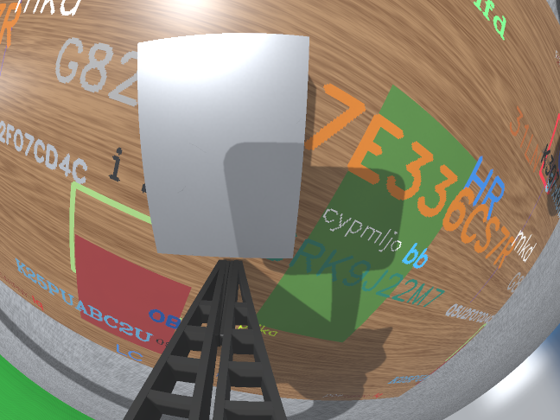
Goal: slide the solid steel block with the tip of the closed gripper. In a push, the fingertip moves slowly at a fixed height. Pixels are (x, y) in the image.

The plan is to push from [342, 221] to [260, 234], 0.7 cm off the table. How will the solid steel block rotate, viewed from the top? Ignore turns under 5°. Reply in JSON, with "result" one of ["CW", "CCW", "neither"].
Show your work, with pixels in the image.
In the image, it goes mostly left.
The center of mass is at [224, 147].
The push's line passes below the center of mass.
Pushing left, below the center of mass, turns it clockwise.
Answer: {"result": "CW"}
